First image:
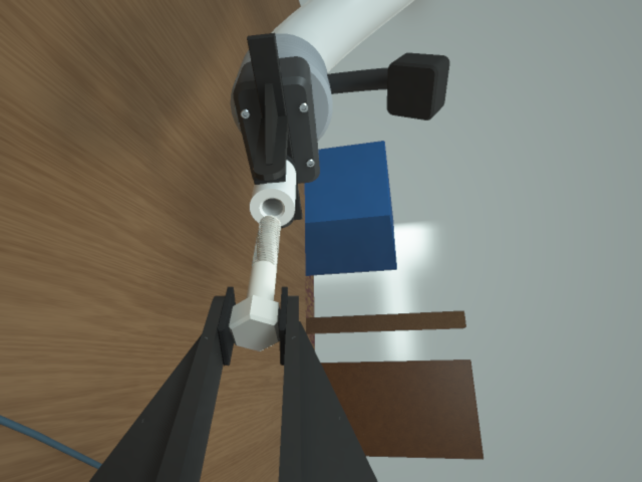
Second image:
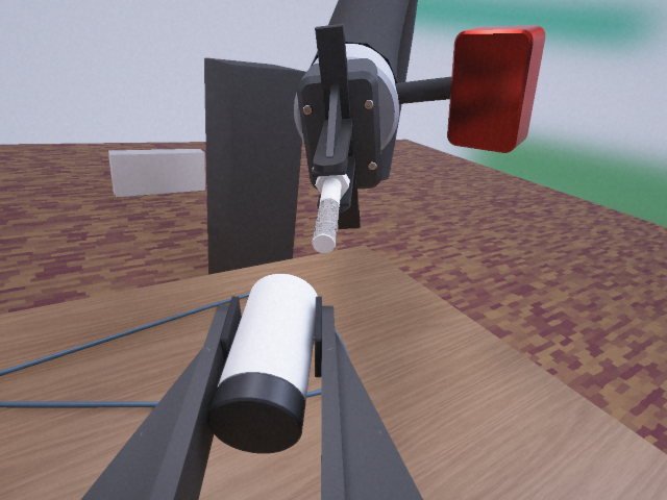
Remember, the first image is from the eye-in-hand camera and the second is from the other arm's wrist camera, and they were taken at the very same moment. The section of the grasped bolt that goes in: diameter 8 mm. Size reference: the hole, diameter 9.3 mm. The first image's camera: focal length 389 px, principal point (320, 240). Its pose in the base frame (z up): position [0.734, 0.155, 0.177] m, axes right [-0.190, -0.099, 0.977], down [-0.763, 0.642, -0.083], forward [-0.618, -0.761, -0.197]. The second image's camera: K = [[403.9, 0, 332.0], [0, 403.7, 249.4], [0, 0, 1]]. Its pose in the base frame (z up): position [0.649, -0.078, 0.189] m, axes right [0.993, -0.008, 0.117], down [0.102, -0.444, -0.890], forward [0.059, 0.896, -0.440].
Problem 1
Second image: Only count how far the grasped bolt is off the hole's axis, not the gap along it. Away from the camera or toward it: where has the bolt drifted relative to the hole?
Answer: Toward it

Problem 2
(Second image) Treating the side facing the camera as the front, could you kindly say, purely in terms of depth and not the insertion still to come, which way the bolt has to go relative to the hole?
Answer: Toward the back

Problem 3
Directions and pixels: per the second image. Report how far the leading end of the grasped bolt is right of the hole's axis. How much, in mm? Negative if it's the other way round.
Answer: 8.7

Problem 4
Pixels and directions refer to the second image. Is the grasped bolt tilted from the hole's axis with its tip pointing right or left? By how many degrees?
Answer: 0°
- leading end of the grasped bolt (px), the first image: (269, 223)
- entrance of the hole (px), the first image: (272, 208)
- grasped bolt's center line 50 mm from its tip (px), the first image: (256, 327)
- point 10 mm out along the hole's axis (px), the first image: (270, 221)
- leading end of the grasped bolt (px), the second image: (323, 244)
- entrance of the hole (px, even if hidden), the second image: (284, 301)
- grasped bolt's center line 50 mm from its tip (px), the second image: (332, 181)
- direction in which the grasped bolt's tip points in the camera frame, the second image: [-0.06, 0.56, -0.83]
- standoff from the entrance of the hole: 26.4 mm
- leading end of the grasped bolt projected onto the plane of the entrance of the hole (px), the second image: (316, 296)
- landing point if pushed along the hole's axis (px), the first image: (274, 189)
